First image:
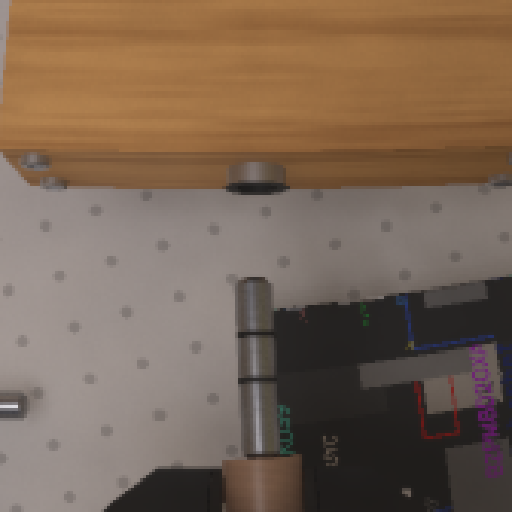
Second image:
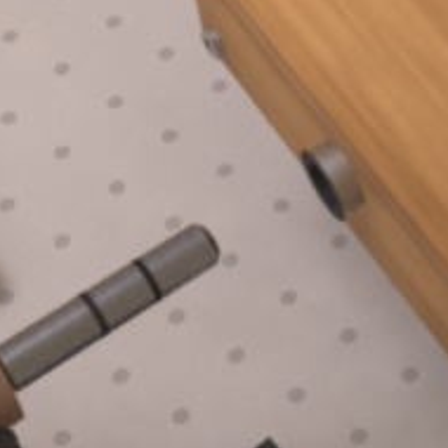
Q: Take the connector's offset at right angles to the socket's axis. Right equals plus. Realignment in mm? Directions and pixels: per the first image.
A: 0.7 mm
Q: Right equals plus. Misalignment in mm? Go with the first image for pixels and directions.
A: -0.7 mm
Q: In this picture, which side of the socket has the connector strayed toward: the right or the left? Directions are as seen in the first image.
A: It has strayed toward the left.
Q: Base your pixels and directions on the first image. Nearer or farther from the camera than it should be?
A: nearer
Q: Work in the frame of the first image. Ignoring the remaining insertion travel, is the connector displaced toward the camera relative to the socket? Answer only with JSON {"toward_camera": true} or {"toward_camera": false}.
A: {"toward_camera": true}
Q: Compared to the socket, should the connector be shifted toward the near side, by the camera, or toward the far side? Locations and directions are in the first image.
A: Toward the far side, 1.4 mm.
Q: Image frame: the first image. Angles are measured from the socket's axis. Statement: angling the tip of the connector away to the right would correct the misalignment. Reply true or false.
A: true
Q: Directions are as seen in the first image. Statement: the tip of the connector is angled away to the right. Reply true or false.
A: false
